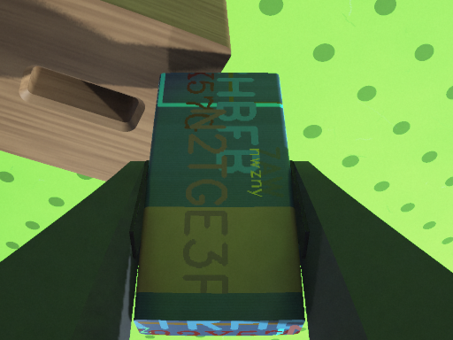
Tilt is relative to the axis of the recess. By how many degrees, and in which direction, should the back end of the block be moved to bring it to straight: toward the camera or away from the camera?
4.6°, toward the camera

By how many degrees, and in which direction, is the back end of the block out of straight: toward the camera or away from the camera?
4.6°, away from the camera

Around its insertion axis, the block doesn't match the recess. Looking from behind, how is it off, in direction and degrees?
Counter-clockwise by 26.5°

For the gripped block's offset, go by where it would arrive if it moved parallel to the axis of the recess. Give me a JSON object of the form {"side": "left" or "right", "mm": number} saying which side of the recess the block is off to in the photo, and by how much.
{"side": "right", "mm": 37.0}

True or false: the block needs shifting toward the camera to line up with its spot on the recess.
False
